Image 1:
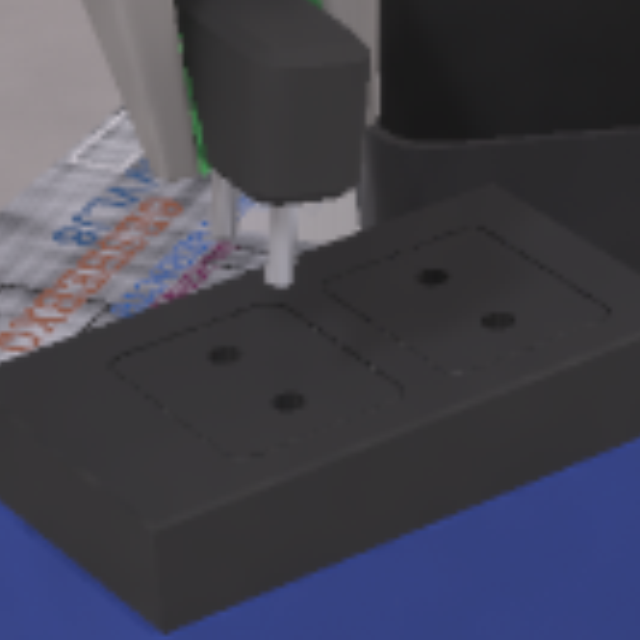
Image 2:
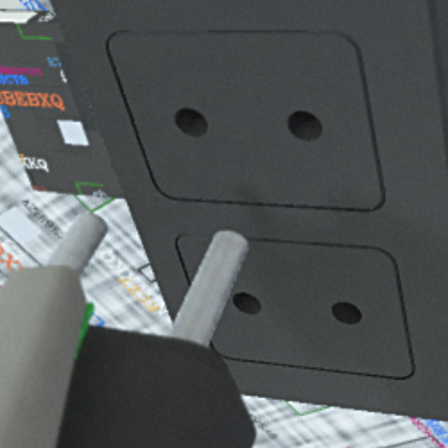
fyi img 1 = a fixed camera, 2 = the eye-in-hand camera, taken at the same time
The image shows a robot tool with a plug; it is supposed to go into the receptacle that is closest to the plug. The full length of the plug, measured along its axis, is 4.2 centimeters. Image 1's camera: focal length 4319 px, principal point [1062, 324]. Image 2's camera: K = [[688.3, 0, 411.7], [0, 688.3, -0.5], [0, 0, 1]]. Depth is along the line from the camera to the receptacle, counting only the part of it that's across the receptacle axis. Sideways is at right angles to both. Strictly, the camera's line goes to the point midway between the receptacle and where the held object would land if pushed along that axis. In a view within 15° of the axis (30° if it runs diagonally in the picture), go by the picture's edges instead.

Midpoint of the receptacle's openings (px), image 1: [256, 378]
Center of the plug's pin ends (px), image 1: [250, 259]
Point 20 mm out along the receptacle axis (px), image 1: [245, 267]
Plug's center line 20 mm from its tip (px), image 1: [259, 140]
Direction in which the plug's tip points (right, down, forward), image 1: [-0.14, 0.91, 0.39]
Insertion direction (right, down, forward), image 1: [-0.01, 0.87, 0.50]
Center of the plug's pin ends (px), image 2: [162, 229]
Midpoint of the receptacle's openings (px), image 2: [246, 124]
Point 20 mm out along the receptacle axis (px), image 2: [181, 218]
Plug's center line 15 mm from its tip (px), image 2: [98, 347]
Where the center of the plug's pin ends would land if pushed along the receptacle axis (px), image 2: [237, 124]
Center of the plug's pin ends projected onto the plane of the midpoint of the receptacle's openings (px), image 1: [261, 382]
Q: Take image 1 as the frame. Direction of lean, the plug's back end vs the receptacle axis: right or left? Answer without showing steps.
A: Right
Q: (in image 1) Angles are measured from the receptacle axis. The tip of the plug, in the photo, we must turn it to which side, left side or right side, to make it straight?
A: right
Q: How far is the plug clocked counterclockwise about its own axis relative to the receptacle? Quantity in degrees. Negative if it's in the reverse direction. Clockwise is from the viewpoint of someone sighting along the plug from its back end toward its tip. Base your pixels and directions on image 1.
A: -5
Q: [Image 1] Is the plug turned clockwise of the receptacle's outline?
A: Yes.
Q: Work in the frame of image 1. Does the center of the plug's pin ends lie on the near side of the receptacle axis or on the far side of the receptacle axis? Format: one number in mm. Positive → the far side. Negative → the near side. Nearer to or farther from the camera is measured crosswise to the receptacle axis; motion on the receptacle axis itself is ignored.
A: -1
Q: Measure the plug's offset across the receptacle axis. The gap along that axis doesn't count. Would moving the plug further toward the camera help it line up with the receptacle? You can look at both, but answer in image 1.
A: No
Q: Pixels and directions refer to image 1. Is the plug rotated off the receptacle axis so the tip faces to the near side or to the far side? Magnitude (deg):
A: 5° to the near side
